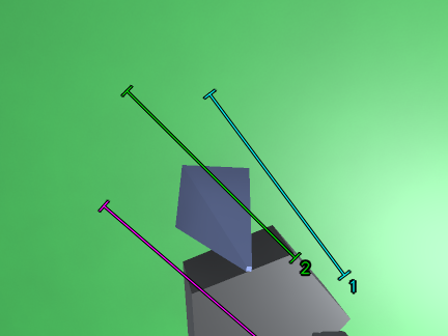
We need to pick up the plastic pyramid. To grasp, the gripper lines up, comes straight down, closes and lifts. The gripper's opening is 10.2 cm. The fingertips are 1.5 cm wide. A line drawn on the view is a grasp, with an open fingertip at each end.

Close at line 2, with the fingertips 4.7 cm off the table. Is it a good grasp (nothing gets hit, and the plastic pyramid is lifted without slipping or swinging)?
No.
